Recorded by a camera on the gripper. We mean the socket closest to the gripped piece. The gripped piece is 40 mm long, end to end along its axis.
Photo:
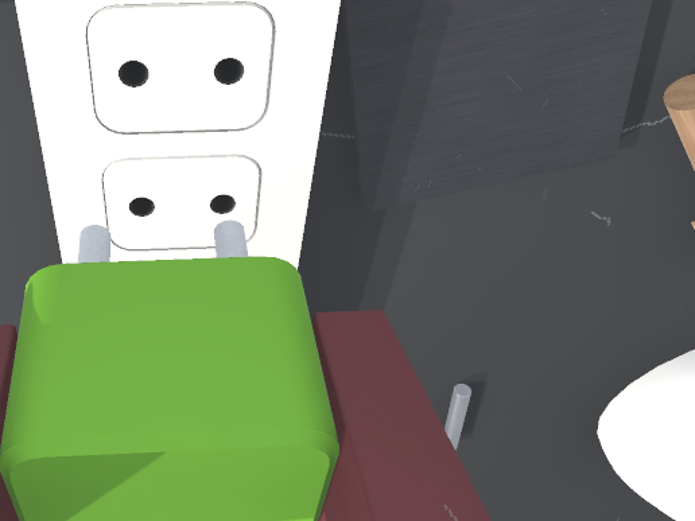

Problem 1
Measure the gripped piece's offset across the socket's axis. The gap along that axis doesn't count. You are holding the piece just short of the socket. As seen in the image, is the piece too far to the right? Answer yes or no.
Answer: No
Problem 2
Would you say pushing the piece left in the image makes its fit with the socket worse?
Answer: Yes
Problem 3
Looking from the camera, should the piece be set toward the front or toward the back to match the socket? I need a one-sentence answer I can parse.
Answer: It should be set toward the back.
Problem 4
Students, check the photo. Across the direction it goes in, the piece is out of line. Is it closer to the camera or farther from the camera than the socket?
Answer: Closer
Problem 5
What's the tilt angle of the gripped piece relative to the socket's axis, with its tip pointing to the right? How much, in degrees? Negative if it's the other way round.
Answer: 0.0
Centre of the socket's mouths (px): (181, 72)
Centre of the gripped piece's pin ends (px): (162, 231)
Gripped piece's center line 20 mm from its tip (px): (166, 343)
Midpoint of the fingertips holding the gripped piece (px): (167, 382)
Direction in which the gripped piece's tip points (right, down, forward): [-0.05, -0.69, 0.72]
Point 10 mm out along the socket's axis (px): (183, 100)
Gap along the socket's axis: 50 mm
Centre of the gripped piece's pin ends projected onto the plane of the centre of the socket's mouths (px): (156, 53)
